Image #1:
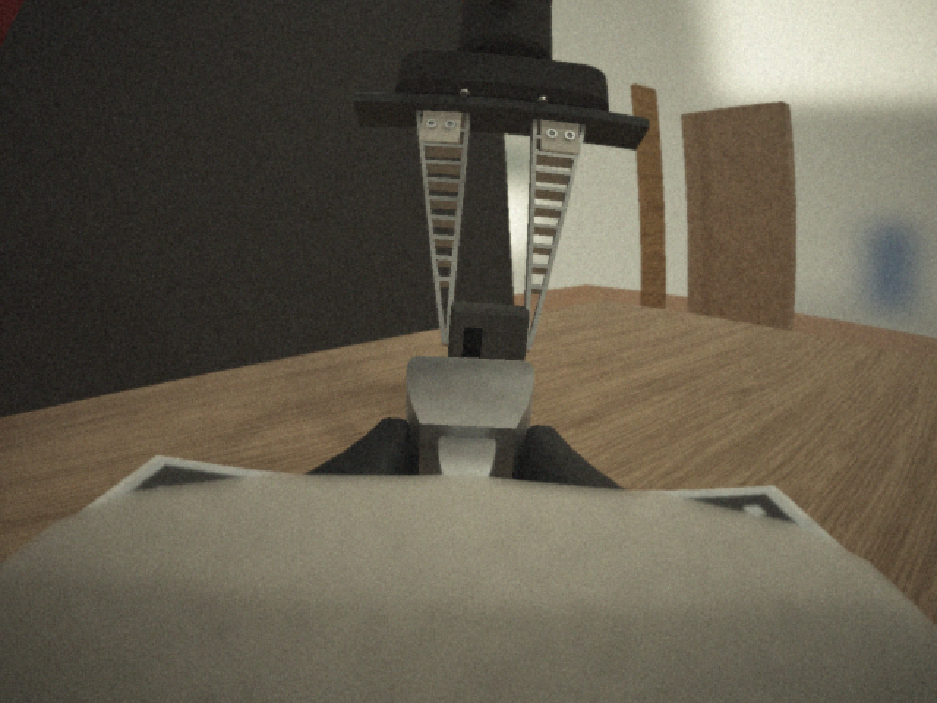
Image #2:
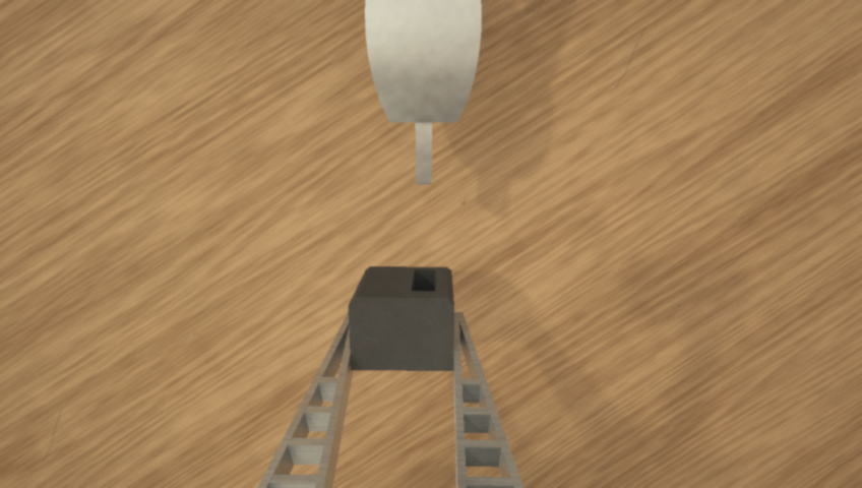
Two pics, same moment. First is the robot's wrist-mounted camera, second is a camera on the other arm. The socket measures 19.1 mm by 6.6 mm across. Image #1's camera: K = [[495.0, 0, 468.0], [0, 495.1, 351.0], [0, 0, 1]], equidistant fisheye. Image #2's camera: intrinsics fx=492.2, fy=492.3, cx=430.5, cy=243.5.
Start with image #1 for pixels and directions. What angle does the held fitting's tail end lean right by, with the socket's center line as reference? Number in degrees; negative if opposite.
-0.1

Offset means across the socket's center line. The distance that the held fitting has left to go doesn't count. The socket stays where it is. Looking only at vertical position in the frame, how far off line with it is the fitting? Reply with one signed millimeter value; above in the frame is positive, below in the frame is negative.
-3 mm

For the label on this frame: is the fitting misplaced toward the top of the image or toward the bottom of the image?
Bottom
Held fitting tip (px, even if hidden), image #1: (469, 384)
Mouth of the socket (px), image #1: (471, 354)
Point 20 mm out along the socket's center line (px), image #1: (470, 367)
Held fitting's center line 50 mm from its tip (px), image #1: (466, 451)
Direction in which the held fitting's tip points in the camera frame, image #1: [0.02, -0.21, 0.98]
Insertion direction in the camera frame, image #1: [0.01, -0.21, 0.98]
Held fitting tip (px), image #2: (423, 180)
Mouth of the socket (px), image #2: (424, 279)
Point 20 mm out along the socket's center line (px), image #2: (423, 212)
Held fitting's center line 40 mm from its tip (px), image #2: (423, 28)
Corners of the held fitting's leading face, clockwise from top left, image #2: (417, 177), (430, 177), (431, 184), (416, 184)
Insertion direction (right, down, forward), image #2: [0.00, 0.97, 0.25]
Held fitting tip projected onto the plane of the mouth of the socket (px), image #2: (424, 276)
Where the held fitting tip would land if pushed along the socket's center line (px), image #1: (470, 362)
